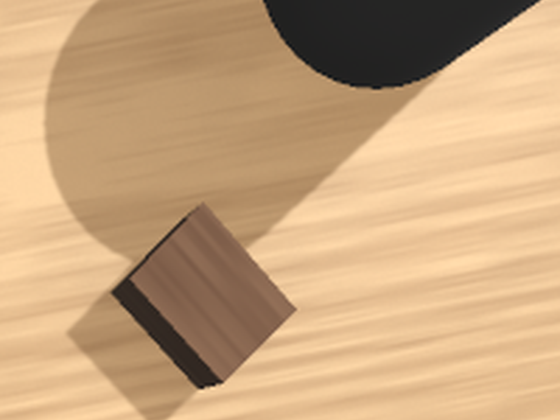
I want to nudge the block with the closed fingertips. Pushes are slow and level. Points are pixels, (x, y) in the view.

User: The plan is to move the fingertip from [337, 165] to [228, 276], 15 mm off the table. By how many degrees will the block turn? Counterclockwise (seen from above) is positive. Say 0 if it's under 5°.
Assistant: 0
